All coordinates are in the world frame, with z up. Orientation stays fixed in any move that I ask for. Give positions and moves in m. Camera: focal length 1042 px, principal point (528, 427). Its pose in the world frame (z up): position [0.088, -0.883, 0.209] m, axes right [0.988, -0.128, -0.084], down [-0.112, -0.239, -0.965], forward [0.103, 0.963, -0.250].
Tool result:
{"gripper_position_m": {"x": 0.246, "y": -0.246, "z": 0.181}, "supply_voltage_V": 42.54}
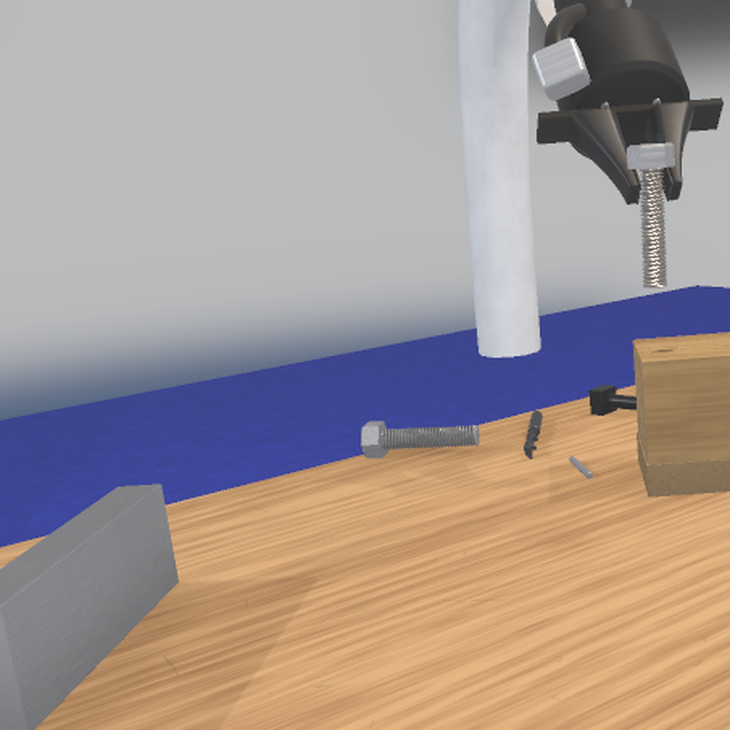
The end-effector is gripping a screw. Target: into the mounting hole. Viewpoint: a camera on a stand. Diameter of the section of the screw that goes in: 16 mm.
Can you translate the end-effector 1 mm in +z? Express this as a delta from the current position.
{"x": 0.000, "y": 0.000, "z": 0.001}
